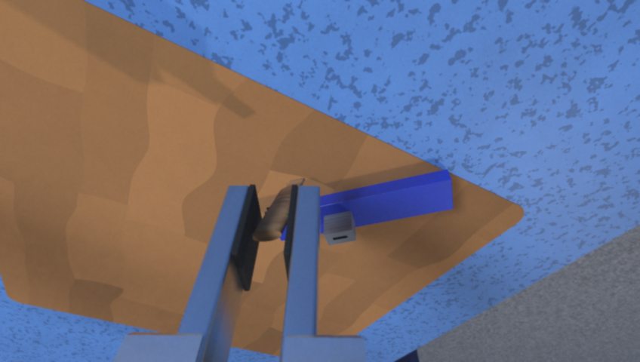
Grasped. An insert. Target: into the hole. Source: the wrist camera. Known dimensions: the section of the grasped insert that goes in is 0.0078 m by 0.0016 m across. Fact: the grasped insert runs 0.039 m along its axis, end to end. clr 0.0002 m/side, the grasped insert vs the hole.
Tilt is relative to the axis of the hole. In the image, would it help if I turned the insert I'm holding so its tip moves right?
No

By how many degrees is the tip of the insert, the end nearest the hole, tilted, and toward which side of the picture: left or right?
11° to the right

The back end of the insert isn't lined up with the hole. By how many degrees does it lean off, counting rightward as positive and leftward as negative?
-11°

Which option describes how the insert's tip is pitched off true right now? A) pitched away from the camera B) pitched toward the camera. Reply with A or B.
A

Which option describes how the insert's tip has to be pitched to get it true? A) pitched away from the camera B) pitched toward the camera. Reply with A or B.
B

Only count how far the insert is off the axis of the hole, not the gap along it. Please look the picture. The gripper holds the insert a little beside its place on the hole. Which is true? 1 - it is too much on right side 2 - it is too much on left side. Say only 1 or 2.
2

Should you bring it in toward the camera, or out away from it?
Out away from it

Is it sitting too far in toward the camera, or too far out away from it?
Too far in toward the camera

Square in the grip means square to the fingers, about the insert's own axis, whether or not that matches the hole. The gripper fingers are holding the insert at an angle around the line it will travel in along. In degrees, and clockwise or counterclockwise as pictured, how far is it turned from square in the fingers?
19 degrees, counterclockwise

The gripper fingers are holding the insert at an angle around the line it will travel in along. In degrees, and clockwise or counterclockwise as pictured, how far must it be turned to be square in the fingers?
19 degrees, clockwise

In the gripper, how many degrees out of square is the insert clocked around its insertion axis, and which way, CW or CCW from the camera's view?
19° CCW
